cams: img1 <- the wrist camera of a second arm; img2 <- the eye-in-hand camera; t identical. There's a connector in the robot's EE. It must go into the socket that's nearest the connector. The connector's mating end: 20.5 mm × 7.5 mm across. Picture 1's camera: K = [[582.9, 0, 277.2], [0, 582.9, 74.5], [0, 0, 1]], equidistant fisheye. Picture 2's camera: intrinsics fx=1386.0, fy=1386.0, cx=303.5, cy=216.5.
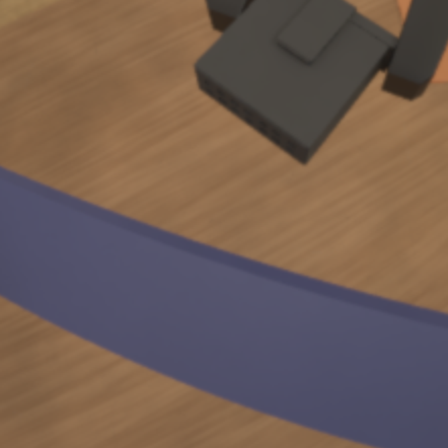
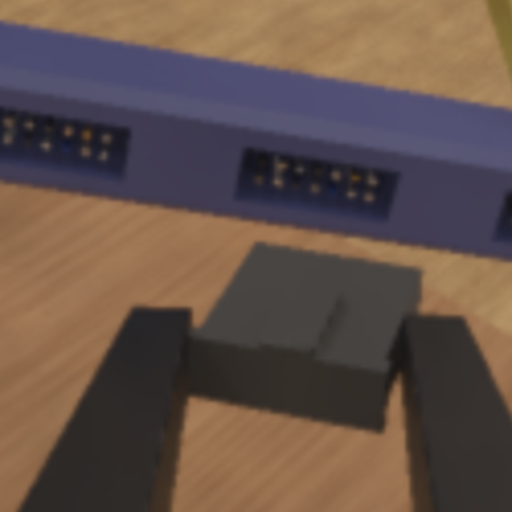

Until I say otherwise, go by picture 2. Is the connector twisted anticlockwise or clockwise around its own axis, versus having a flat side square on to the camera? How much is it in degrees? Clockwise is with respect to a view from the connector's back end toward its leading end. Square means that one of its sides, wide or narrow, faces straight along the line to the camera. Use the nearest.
Anticlockwise, 21.2 degrees

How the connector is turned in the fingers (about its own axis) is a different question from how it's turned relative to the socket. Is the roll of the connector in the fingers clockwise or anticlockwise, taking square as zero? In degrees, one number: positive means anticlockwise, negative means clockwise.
+0.2

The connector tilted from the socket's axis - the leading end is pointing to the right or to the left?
Right

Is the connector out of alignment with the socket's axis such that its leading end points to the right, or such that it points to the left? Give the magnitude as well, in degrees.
Right, 18.2 degrees

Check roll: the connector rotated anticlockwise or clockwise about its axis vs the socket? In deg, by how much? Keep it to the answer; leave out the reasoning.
Anticlockwise, 10.4 degrees

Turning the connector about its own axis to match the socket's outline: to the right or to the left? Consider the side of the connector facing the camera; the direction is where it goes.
Right

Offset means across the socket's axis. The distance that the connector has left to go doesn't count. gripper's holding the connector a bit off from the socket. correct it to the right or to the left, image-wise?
to the left

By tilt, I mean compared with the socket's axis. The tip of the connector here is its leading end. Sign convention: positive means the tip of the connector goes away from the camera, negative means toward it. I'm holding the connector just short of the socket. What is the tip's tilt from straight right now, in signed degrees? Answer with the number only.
3.4

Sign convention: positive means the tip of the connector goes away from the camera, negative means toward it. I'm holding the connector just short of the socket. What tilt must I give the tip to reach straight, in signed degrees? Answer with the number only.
-3.4

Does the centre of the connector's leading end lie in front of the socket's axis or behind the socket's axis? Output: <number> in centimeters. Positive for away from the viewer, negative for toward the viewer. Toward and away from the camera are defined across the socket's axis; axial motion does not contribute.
+0.17
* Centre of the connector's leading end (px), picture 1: (248, 117)
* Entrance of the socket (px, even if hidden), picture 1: (204, 253)
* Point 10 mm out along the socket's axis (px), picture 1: (231, 184)
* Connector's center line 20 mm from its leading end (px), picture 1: (329, 24)
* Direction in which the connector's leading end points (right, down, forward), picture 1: [-0.61, 0.70, -0.38]
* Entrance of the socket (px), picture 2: (316, 186)
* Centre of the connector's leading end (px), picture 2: (337, 280)
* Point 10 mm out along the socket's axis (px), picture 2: (320, 224)
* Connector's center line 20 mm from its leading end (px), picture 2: (289, 373)
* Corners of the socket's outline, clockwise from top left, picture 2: (243, 146), (401, 172), (387, 224), (233, 199)
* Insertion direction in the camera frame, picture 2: [-0.04, -0.50, 0.87]
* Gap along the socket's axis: 2.07 cm
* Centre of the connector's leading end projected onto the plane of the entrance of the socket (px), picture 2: (328, 196)
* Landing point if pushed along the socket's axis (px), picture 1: (194, 251)

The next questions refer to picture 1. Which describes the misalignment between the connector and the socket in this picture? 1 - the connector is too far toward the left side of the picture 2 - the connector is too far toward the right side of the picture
1
